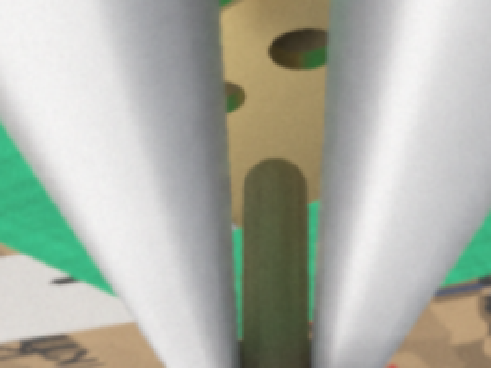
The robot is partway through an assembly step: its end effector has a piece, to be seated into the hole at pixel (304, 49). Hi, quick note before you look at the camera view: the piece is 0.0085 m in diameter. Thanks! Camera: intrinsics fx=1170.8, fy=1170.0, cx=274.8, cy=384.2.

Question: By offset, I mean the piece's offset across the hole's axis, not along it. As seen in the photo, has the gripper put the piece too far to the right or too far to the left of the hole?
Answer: It has put it too far to the left.
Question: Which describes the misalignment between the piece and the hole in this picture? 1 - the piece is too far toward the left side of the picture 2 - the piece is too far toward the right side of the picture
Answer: 1
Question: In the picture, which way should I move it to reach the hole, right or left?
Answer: right
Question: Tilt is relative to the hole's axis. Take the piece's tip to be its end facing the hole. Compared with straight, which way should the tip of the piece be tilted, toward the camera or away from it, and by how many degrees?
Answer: Toward the camera, 7.7°
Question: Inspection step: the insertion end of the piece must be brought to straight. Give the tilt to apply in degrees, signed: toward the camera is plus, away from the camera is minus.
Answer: 7.7°
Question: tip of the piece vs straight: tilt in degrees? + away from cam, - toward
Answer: +7.7°
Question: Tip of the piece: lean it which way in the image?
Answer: Left
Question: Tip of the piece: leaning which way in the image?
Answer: Right
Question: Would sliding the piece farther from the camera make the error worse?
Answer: Yes
